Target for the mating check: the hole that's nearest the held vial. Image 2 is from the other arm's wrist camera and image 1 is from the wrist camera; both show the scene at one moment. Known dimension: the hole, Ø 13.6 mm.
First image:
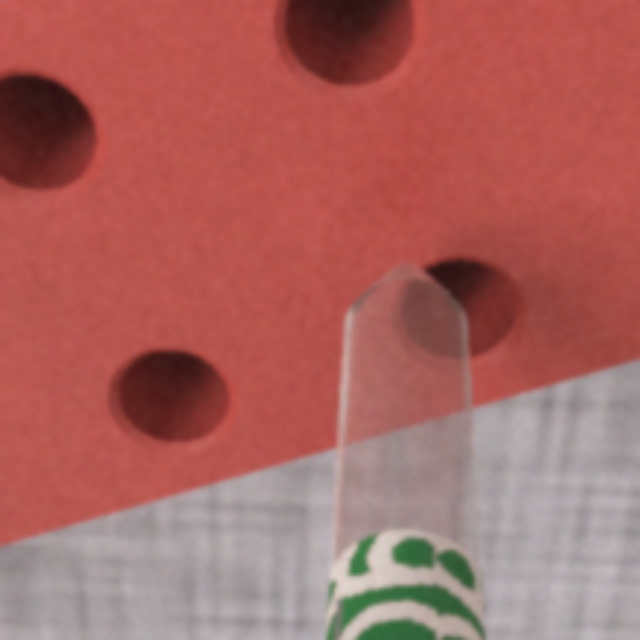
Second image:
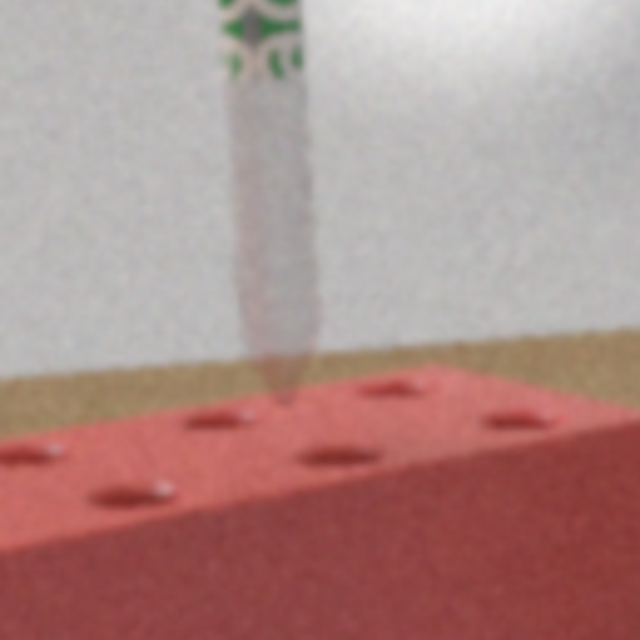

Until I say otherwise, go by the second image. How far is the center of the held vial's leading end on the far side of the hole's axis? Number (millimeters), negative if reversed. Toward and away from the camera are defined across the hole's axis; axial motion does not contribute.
7.8

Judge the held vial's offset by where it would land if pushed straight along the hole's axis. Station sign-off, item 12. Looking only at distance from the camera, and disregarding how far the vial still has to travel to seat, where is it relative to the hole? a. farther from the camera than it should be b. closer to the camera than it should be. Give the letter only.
a

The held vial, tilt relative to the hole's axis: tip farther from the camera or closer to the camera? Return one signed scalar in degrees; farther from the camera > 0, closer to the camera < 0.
1

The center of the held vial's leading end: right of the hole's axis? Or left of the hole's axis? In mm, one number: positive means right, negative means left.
-8.2

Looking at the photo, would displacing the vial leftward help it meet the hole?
No
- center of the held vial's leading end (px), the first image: [406, 275]
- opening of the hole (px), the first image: [458, 315]
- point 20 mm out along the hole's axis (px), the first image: [466, 412]
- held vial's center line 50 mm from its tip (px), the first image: [405, 576]
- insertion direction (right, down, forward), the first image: [-0.01, -0.62, 0.78]
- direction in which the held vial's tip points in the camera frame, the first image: [0.00, -0.63, 0.77]
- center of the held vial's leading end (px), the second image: [284, 403]
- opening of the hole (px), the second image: [338, 455]
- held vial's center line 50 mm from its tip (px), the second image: [265, 87]
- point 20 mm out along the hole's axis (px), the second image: [333, 329]
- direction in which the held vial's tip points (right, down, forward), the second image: [0.06, 0.98, 0.20]
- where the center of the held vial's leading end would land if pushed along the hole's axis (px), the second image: [286, 447]
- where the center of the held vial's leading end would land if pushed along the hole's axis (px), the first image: [405, 243]

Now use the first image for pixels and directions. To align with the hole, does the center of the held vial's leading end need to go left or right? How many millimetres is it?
right, 5.7 mm
